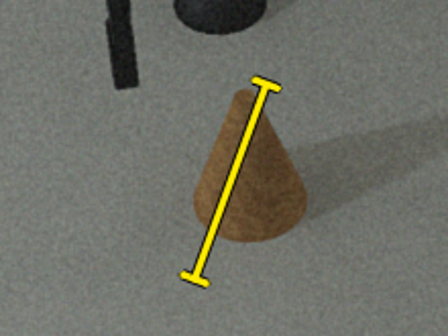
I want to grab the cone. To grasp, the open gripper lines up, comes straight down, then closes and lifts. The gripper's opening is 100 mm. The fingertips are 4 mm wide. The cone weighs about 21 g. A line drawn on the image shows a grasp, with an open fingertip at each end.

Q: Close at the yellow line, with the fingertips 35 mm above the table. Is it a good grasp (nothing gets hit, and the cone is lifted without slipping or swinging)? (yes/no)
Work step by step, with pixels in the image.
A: Open fingertips: (194, 279) and (266, 84)
Way in: clear.
The fingers overlap it by 21 mm from their tips.
Width at the pads: 20 mm
Once gripped, the pads press on it about 20° from head-on.
Weight: about 21 g
Center of mass: (248, 170), 0 mm horizontally from the middle of where it's gripped
The pads can hold that.
Answer: yes
